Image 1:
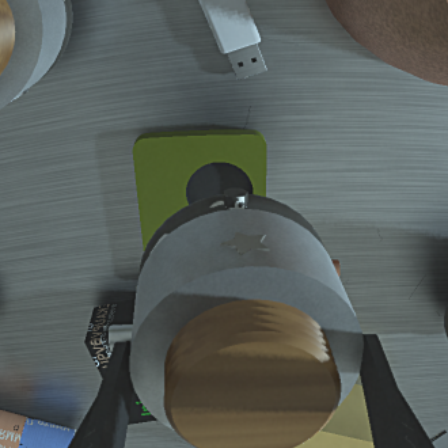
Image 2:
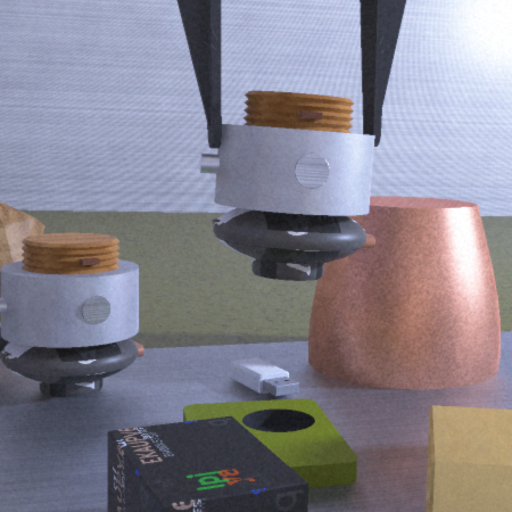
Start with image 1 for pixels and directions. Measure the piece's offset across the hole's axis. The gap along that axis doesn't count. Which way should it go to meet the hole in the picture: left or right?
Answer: Left
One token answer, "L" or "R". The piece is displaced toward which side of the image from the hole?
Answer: R
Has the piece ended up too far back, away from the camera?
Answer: No
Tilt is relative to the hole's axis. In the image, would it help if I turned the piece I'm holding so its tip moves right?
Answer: Yes
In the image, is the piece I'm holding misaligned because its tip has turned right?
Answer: No
